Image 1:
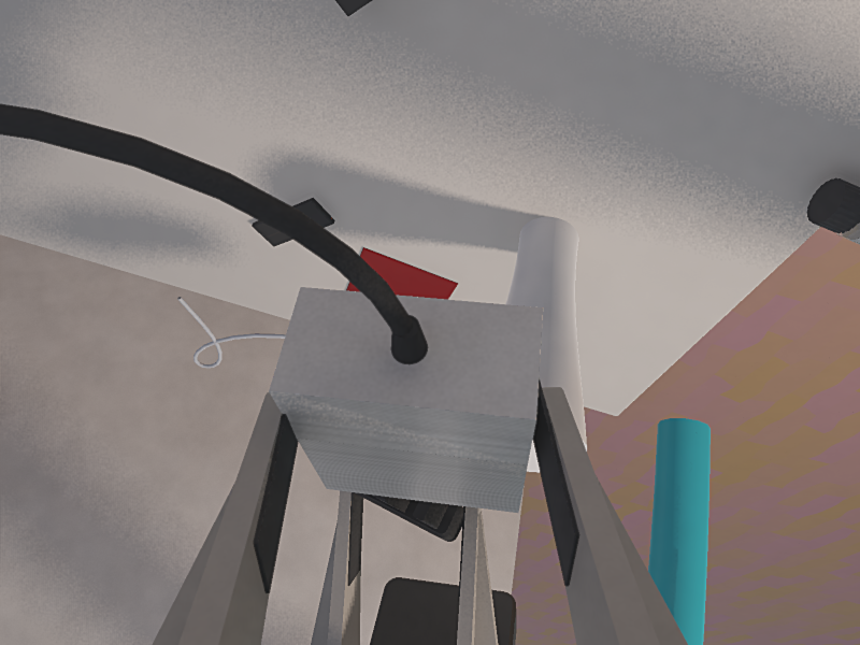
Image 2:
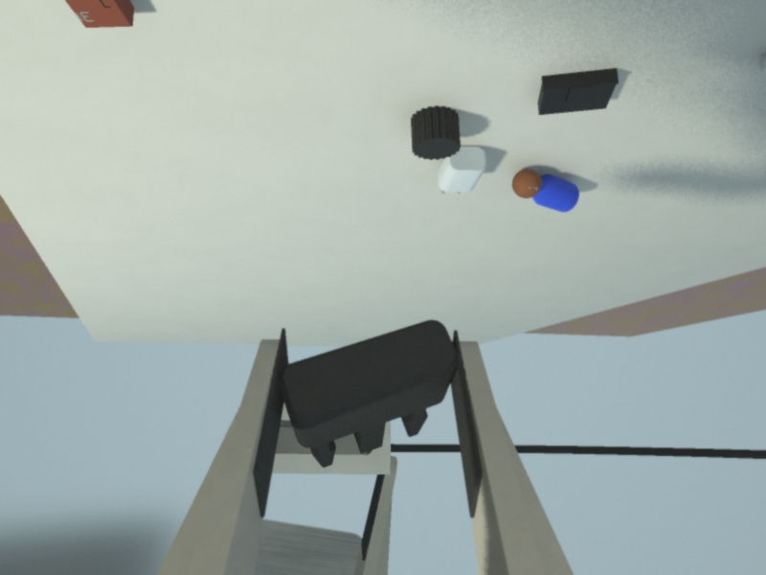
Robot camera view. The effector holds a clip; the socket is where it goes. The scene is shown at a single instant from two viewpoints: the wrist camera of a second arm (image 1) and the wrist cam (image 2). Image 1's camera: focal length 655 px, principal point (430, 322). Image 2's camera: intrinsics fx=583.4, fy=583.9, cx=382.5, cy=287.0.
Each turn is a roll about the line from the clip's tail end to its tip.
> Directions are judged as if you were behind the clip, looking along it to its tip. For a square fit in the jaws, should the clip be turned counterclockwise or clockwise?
clockwise

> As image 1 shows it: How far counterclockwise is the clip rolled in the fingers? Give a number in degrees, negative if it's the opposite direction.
-20

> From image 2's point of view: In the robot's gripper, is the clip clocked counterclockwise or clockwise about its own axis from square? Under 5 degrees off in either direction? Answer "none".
counterclockwise

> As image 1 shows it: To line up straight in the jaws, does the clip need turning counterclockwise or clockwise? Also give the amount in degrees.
20 degrees counterclockwise

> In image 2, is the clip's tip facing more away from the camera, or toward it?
away
